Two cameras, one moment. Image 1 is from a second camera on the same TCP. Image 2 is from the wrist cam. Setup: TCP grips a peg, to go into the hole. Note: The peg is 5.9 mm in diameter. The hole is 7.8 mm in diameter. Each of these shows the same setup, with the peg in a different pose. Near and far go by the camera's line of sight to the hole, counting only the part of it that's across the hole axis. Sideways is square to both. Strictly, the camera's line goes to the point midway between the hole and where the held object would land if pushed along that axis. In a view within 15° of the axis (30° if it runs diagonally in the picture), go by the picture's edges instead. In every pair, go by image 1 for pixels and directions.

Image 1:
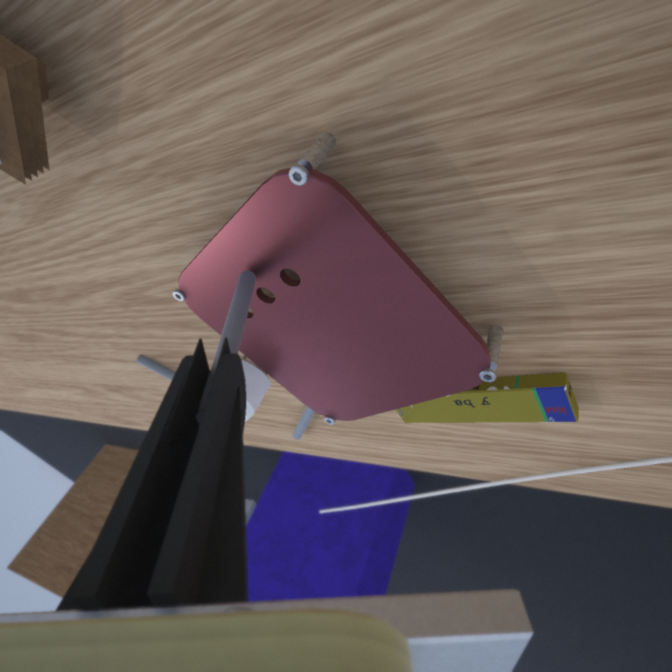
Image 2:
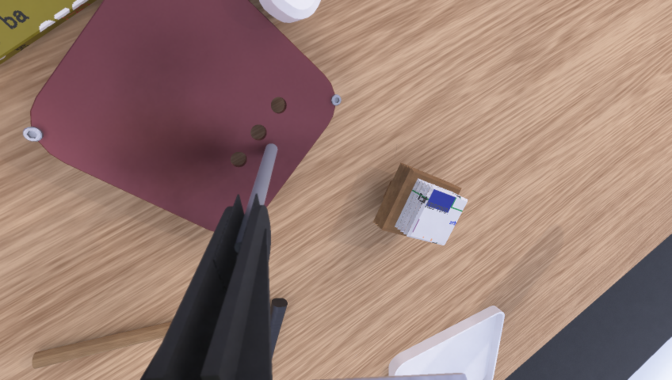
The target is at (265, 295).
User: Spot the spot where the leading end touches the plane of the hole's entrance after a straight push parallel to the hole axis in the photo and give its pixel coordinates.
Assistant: (249, 275)

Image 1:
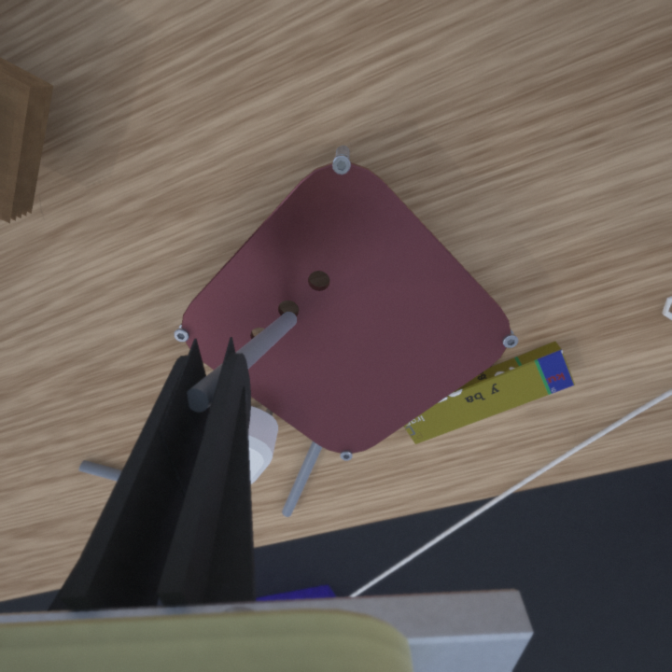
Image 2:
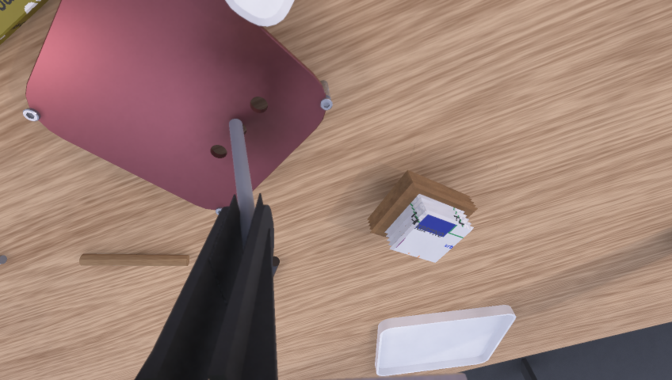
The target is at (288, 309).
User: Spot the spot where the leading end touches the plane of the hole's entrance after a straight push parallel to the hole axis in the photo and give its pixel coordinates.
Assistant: (289, 317)

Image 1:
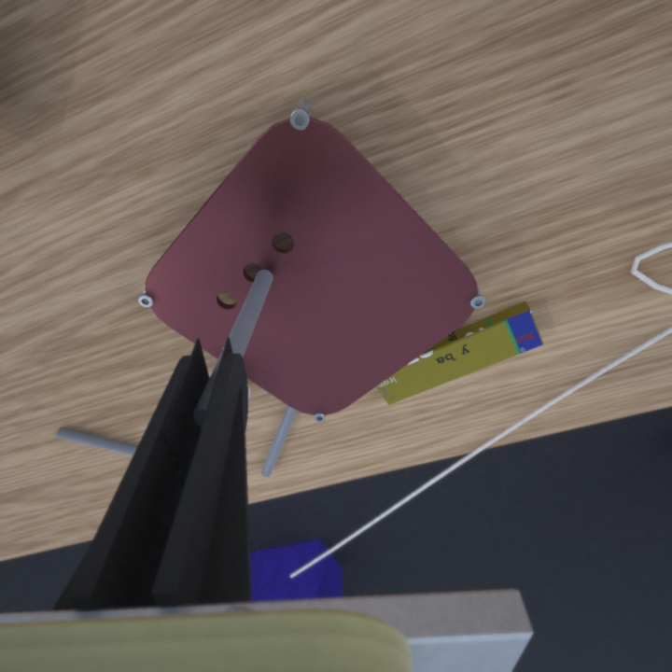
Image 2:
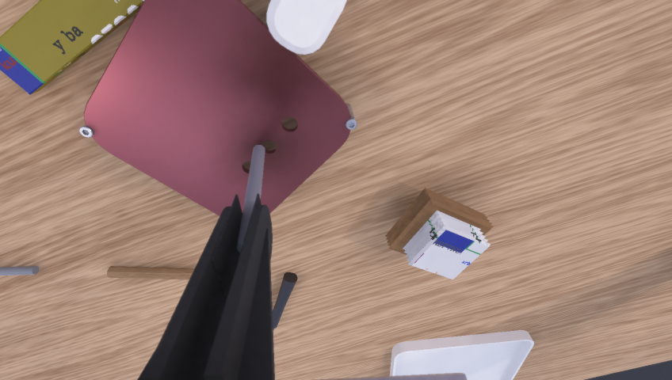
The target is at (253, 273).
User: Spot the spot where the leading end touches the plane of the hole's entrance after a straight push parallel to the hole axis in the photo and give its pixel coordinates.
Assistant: (266, 273)

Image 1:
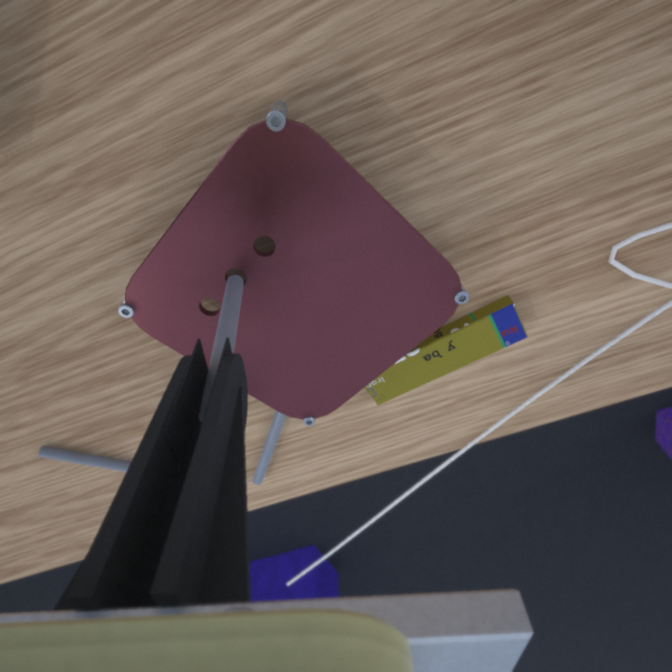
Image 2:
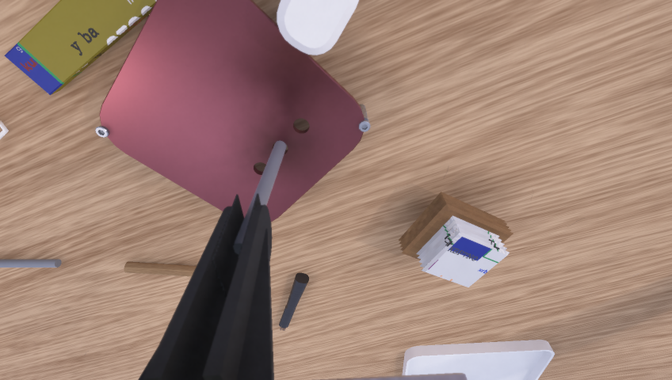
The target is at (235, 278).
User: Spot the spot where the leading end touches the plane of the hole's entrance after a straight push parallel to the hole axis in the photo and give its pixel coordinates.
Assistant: (235, 281)
